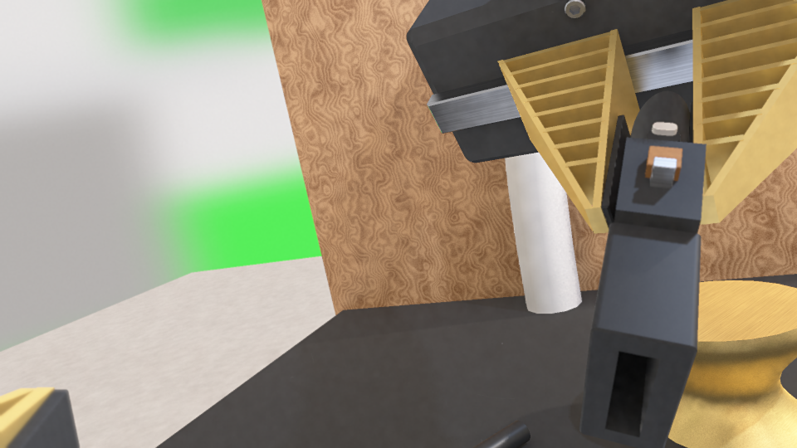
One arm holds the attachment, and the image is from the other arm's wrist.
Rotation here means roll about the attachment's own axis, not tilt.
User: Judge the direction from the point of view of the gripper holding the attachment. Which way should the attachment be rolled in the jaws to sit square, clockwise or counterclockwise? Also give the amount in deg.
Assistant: 19° clockwise

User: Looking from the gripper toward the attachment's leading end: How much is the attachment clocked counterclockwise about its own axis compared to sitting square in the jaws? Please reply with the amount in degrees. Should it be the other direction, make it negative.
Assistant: 19

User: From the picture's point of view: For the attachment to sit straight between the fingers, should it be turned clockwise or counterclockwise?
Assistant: Counterclockwise
